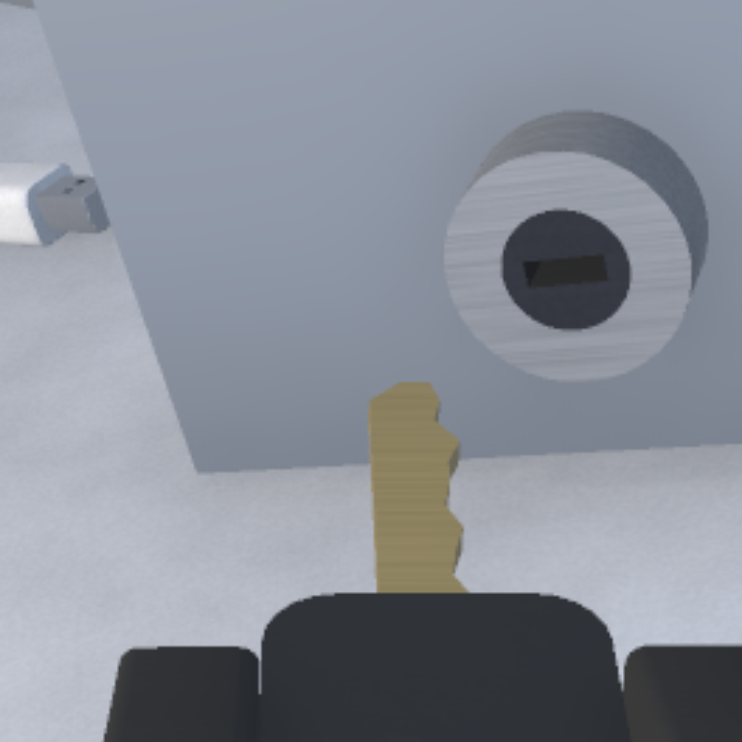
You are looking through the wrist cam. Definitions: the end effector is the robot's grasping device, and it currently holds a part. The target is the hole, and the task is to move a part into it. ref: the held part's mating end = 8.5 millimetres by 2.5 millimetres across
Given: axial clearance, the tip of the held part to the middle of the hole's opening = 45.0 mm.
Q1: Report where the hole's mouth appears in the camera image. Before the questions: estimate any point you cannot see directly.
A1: (565, 271)

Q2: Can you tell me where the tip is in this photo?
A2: (414, 393)

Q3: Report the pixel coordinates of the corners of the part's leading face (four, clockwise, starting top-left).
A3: (401, 381), (429, 381), (428, 405), (400, 405)

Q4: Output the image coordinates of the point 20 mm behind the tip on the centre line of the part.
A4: (425, 528)

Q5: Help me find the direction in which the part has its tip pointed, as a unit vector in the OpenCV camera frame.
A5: [-0.01, -0.69, 0.72]

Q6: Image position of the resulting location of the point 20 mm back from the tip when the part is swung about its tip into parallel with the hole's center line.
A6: (348, 518)

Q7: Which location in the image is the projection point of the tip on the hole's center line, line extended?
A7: (458, 500)

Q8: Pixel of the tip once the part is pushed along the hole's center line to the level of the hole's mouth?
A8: (532, 173)

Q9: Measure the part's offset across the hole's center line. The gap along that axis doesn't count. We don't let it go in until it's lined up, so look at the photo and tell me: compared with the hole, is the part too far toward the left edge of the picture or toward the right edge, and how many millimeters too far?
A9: Toward the left edge, 8 mm

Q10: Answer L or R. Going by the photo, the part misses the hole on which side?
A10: L

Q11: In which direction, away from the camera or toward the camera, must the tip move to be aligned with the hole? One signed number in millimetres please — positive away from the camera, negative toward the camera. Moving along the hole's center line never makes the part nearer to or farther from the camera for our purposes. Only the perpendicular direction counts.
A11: 9

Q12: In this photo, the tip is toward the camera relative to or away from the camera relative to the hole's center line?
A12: toward

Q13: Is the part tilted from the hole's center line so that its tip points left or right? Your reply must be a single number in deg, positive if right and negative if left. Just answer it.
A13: -18

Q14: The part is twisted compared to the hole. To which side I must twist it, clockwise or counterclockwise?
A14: Counterclockwise
